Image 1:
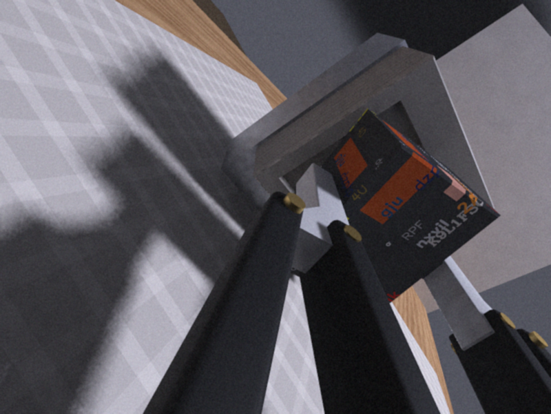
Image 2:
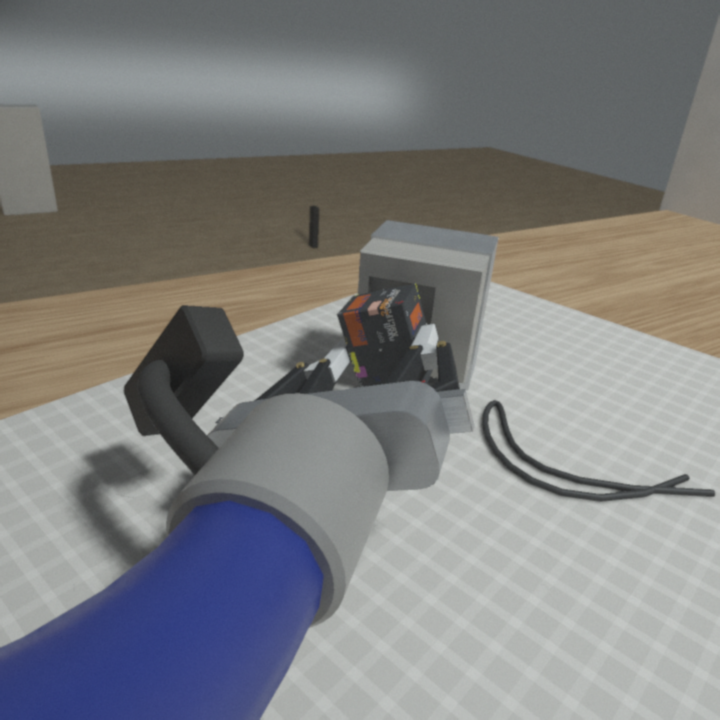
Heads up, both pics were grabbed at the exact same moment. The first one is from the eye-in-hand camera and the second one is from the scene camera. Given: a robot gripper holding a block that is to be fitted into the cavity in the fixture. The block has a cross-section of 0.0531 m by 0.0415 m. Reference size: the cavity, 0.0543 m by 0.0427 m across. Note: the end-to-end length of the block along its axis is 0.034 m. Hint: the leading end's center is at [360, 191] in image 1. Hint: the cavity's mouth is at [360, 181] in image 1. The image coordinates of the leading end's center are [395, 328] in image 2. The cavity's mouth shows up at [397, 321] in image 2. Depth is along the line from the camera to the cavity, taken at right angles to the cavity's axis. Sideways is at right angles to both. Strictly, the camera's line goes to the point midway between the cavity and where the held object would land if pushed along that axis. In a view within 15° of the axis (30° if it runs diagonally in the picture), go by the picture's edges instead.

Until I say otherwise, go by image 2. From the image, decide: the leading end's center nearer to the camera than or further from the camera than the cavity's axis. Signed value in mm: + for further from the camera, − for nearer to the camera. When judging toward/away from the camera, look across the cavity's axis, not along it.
1.7

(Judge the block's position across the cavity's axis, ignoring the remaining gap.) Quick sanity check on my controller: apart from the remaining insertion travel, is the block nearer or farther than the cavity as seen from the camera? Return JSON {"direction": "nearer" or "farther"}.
{"direction": "farther"}

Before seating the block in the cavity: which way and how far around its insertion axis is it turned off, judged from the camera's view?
counterclockwise 21°

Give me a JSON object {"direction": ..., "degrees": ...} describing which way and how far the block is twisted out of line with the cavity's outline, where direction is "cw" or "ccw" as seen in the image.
{"direction": "ccw", "degrees": 21}
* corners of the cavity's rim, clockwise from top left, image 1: [278, 178], [400, 100], [441, 183], [330, 242]
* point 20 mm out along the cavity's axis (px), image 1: [373, 207]
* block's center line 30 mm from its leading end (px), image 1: [383, 238]
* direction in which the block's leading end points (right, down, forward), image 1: [-0.01, -0.54, 0.84]
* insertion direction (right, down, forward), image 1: [0.00, -0.54, 0.84]
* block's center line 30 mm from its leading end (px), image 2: [382, 348]
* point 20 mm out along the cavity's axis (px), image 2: [389, 334]
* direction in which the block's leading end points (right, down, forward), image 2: [0.29, -0.44, 0.85]
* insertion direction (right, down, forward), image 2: [0.29, -0.44, 0.85]
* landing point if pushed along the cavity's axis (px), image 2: [397, 324]
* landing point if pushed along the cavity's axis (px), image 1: [356, 183]
